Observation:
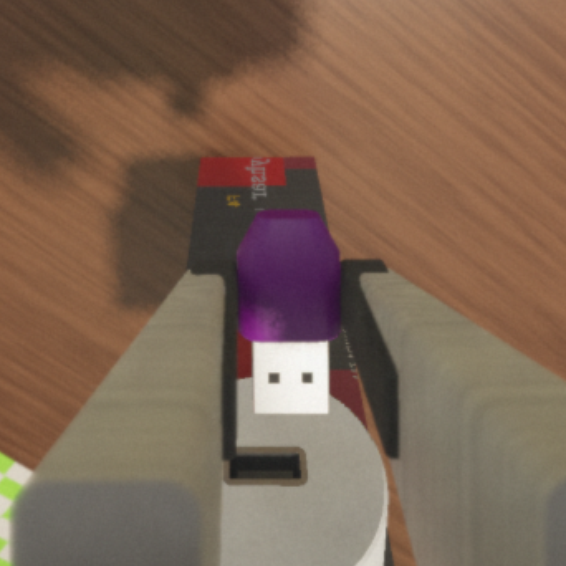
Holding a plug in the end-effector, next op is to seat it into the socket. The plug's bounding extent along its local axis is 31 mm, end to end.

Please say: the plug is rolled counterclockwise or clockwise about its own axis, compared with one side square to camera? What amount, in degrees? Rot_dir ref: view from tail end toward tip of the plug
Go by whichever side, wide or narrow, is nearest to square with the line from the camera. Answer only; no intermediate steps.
Counterclockwise, 4 degrees

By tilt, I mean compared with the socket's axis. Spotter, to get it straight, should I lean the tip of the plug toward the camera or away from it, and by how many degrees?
Away from the camera, 19°

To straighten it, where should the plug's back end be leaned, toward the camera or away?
It should be leaned toward the camera.

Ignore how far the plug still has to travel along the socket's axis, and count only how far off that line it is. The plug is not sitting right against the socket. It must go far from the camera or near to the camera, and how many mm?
Far from the camera, by 2.8 mm.

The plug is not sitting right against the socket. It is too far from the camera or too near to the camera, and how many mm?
Too near to the camera, by 2.8 mm.
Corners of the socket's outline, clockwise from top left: (229, 452), (299, 453), (301, 479), (229, 479)

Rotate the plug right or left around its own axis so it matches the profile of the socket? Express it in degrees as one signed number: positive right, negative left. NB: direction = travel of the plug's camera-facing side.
-1
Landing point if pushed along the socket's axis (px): (289, 483)

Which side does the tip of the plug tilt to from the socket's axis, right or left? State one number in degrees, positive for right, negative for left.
1

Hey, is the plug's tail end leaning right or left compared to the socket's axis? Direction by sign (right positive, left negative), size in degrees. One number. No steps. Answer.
-1
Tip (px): (290, 406)
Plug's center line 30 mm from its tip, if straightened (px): (292, 248)
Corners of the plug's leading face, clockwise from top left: (252, 398), (325, 398), (329, 414), (253, 414)
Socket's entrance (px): (264, 465)
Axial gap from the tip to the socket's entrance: 16.6 mm

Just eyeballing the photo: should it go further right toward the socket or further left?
It should go further left.
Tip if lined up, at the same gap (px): (264, 390)
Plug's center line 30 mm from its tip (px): (288, 218)
